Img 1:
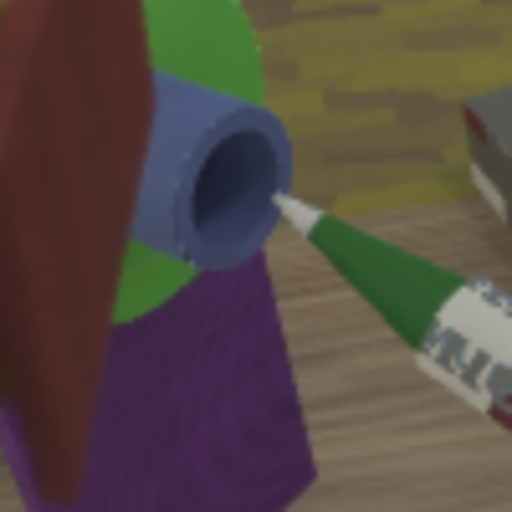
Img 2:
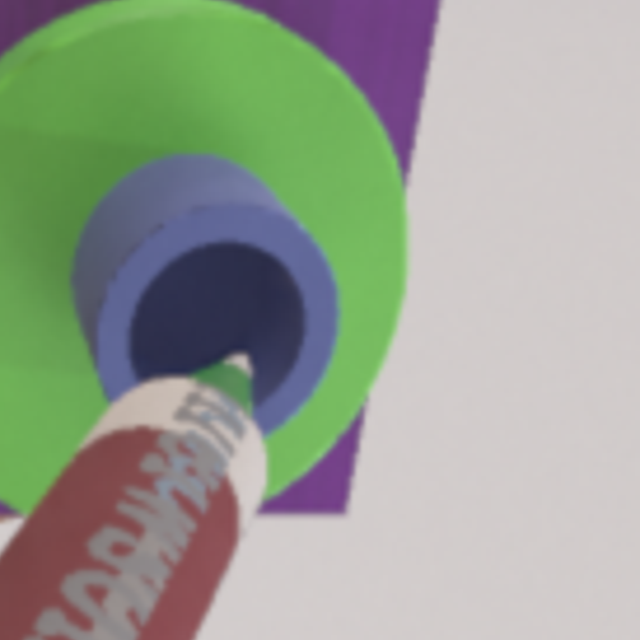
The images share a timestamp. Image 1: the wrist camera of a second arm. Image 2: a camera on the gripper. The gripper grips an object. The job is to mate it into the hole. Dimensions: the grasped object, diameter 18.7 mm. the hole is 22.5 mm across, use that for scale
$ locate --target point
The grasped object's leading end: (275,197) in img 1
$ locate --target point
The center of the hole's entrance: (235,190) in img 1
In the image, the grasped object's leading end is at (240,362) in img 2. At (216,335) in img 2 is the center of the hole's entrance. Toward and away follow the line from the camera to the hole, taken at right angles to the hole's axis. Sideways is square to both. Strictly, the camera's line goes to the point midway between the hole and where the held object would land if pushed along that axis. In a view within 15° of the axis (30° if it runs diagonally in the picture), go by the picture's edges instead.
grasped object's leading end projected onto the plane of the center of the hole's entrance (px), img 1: (236,182)
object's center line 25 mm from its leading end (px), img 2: (201,427)
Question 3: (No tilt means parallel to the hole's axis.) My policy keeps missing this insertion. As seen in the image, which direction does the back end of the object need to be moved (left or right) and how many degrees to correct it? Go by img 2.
Right, 16.1 degrees
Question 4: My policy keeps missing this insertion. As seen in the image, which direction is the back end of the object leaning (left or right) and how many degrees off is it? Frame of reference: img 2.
Left, 16.1 degrees
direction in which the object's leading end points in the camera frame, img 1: [-0.79, -0.51, 0.33]
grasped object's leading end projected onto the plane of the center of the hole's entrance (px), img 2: (227,340)
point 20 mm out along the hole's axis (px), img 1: (319,223)
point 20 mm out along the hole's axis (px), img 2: (245,384)
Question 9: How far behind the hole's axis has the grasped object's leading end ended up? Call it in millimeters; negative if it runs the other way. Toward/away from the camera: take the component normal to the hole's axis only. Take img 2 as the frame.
1.3
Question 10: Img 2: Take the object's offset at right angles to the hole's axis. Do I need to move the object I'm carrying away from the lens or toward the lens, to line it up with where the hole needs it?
I need to move it toward the lens.
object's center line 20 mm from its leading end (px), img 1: (363,260)
